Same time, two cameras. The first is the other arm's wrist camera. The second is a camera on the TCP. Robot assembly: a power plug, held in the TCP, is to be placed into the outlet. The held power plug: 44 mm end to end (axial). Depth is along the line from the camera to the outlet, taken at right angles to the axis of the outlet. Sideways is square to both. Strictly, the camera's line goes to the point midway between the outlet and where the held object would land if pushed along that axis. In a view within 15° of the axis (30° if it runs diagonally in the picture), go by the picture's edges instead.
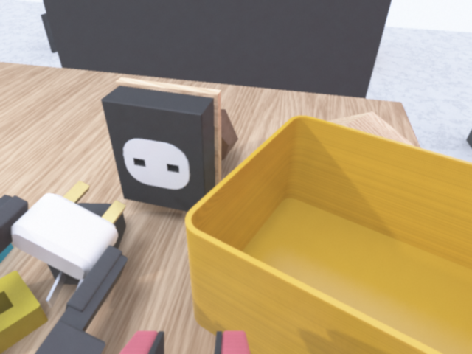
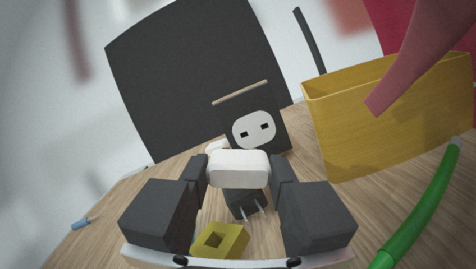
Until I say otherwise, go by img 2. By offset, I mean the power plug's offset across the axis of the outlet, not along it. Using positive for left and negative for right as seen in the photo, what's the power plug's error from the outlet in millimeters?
+16.2 mm
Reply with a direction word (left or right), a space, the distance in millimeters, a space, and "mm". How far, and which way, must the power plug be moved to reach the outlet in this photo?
right 16.2 mm
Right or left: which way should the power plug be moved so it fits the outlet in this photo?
right
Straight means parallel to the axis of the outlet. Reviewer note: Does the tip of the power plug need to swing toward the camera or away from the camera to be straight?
The tip needs to swing 2° away from the camera.
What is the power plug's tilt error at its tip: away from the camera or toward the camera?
The tip is off by 2° toward the camera.
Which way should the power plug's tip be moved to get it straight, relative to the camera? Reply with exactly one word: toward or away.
away
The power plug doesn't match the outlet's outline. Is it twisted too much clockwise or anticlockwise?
clockwise
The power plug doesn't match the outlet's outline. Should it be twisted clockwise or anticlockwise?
anticlockwise
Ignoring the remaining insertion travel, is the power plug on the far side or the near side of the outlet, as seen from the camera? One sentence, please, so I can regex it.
It is on the far side.
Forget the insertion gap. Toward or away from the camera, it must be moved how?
Toward the camera
